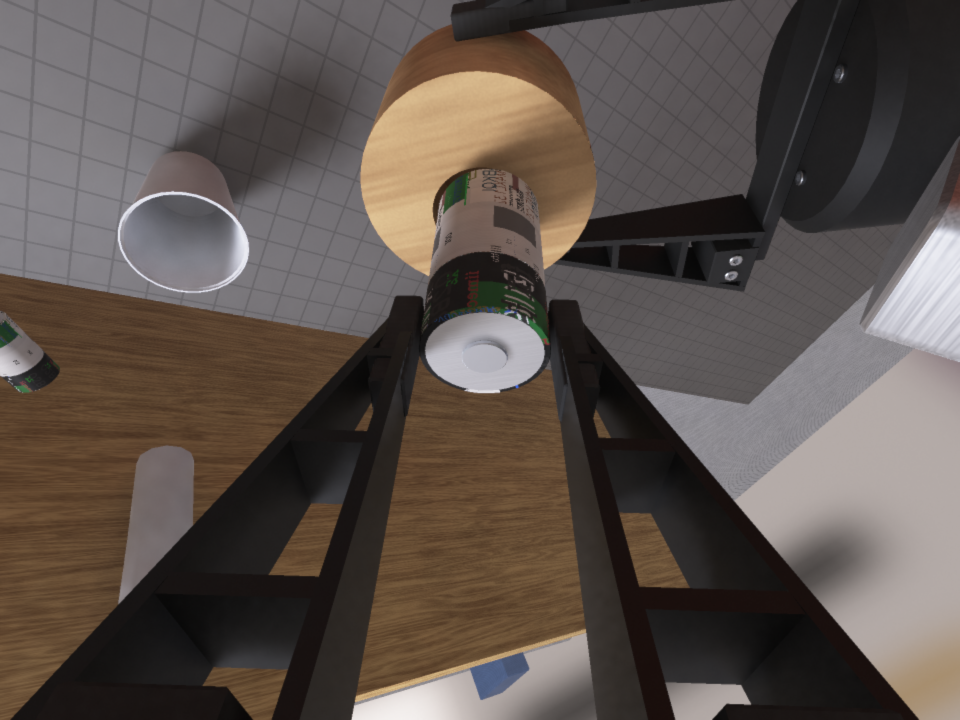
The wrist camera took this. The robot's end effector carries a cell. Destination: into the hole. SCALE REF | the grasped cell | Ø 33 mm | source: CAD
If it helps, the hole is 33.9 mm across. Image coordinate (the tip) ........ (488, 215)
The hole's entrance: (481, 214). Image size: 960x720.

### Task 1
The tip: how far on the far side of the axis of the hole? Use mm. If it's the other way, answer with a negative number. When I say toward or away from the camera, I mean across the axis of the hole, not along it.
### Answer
-3.5
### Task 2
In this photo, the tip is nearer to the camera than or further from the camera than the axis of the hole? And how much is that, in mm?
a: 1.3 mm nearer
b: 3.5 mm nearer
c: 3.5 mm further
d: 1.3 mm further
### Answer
b
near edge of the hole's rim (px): (483, 167)
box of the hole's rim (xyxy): [432, 167, 530, 253]
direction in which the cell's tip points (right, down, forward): [0.03, -0.77, 0.64]
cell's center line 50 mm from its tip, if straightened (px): (485, 323)
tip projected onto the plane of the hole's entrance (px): (488, 205)
